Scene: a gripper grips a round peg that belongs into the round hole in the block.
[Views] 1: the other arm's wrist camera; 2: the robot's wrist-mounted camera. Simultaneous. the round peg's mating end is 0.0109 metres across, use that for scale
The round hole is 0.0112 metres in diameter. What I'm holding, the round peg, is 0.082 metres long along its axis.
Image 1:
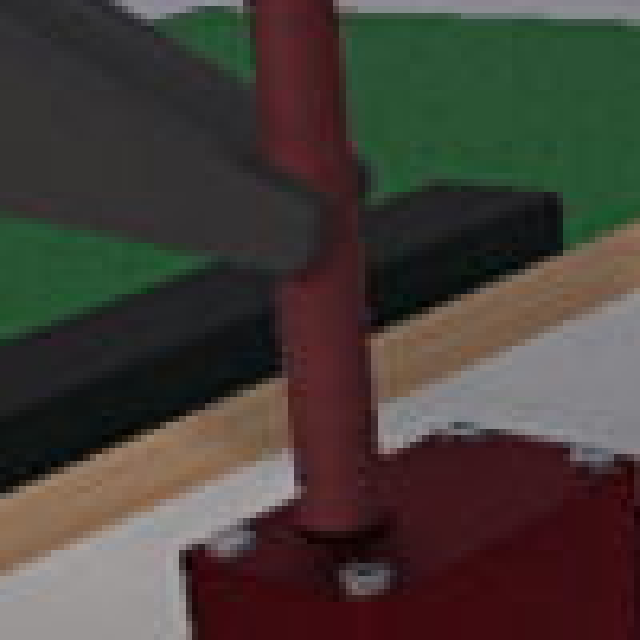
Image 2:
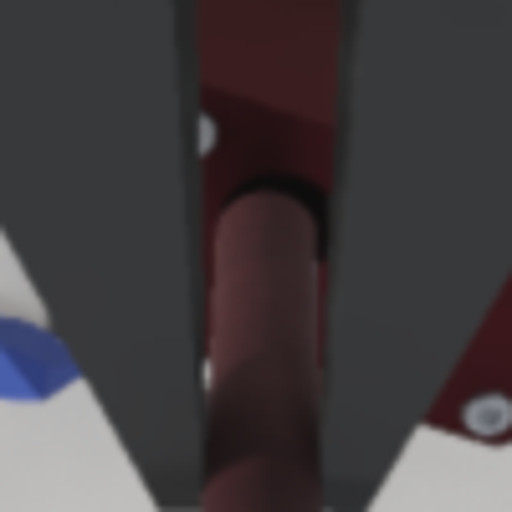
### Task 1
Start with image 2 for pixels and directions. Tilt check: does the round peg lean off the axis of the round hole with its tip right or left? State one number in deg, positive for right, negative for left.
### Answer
0.0
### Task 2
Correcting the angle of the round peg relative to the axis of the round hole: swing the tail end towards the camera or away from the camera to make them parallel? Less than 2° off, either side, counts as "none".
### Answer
none
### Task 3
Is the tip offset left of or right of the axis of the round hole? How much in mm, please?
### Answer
Left, 1.5 mm
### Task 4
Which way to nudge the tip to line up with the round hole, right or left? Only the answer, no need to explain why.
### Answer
Right
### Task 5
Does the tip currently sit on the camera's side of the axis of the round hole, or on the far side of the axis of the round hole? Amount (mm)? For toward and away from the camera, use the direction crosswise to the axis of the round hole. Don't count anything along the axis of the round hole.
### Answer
Far side, 0.1 mm
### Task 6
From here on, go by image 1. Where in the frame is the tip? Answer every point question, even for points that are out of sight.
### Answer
(343, 527)
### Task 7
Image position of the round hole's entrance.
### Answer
(347, 524)
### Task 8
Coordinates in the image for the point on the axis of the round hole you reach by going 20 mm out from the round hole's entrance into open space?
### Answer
(332, 374)
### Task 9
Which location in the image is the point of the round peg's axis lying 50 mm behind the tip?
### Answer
(304, 140)
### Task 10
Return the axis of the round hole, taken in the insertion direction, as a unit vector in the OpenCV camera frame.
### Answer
[0.10, 0.95, 0.29]
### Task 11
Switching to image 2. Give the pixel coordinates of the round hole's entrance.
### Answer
(279, 225)
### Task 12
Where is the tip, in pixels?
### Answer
(266, 226)
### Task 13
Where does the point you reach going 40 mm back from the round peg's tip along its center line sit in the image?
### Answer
(263, 450)
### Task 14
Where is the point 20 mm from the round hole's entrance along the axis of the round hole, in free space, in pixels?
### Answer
(279, 327)
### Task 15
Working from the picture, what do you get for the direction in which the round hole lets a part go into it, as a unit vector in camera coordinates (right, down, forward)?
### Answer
[0.00, -0.63, 0.78]
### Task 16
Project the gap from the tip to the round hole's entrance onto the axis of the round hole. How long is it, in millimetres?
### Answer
0.1 mm
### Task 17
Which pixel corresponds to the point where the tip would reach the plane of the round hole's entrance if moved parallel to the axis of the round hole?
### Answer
(266, 226)
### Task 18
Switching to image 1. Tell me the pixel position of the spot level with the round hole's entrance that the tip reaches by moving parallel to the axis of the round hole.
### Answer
(343, 528)
